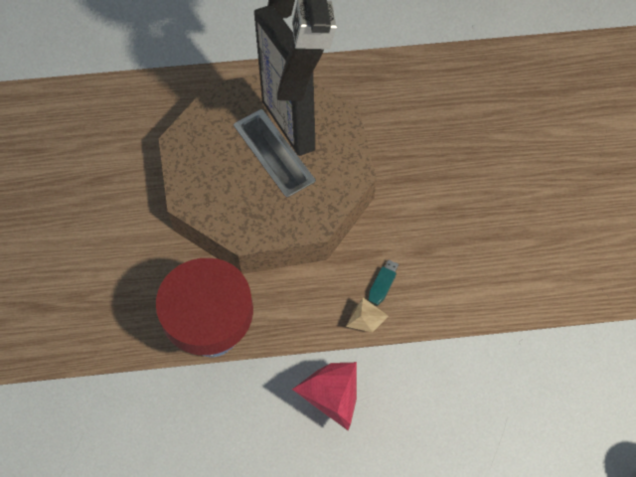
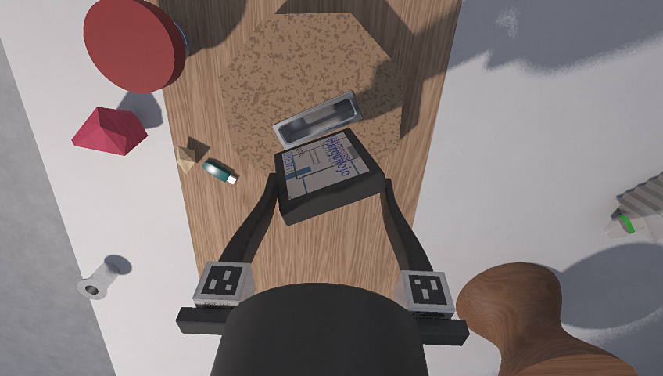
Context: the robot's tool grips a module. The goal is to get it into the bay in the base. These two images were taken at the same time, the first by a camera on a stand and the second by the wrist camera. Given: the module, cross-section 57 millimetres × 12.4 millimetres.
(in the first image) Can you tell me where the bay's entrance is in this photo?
x=273, y=151
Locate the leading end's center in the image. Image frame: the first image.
x=288, y=125
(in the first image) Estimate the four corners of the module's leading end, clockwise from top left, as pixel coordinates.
x=262, y=101, x=278, y=96, x=315, y=150, x=298, y=156
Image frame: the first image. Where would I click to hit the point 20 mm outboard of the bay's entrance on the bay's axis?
x=272, y=134
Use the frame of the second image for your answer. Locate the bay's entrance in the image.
x=316, y=122
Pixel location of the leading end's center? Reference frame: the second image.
x=314, y=148
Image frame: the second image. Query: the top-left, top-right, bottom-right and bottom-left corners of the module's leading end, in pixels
x=274, y=154, x=349, y=127, x=353, y=141, x=280, y=168
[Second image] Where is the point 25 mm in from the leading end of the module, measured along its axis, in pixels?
x=320, y=162
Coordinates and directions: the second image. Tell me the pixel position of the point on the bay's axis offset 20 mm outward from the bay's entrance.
x=315, y=130
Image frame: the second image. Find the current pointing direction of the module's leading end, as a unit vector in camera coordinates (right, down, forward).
[-0.20, -0.48, 0.85]
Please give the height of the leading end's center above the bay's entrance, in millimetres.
28.0
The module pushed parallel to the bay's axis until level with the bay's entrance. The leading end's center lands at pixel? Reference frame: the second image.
x=316, y=135
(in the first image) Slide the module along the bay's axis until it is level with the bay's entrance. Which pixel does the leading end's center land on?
x=289, y=149
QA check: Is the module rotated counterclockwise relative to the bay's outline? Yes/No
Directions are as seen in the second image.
No
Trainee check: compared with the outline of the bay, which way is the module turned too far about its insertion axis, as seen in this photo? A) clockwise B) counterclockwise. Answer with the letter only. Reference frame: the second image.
A
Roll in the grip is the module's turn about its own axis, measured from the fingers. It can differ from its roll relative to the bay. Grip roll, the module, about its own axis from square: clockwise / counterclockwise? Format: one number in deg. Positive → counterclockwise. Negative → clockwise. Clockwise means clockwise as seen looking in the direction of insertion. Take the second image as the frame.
19
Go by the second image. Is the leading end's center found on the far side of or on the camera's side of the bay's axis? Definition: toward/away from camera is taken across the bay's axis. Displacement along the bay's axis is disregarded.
Far side
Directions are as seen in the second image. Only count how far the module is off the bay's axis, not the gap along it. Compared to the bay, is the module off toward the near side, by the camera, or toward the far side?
Toward the far side, 10.2 mm.
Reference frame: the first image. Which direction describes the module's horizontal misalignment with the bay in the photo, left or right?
Right
